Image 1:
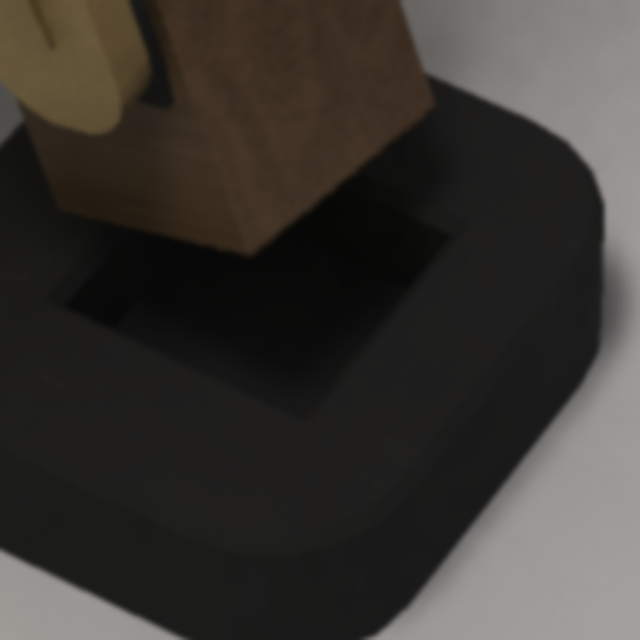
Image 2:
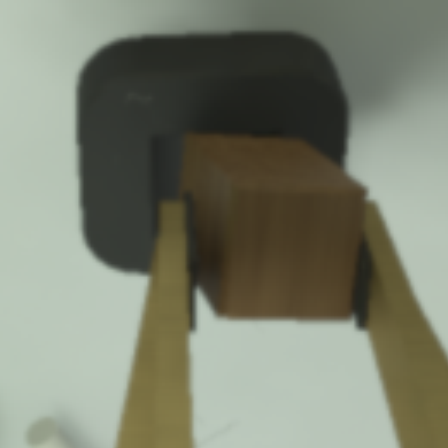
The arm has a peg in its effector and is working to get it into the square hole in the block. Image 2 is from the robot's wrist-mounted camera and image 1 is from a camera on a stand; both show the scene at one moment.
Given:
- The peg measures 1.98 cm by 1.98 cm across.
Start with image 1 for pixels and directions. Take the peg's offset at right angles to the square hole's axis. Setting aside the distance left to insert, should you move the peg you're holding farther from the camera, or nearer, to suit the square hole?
Nearer
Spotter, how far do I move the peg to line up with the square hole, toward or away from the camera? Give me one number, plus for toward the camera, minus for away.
+4 mm
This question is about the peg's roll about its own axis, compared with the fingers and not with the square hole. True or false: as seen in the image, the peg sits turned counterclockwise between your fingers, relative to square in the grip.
False
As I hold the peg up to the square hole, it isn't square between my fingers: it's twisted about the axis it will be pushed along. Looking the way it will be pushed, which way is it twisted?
Clockwise
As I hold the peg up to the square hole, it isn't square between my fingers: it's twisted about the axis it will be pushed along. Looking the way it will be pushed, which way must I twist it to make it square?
Counterclockwise
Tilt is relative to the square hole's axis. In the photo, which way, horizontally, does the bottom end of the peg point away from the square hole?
Right
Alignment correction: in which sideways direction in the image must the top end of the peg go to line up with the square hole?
Right
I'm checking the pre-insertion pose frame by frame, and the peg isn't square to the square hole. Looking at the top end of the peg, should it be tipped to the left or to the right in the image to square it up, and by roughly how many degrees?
To the right, about 15°
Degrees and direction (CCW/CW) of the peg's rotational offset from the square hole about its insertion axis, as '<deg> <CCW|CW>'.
8 CW
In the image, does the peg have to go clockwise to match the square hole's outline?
No.
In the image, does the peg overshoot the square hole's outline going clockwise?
Yes.
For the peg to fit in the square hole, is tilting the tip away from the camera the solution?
Yes
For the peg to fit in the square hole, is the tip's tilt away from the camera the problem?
No
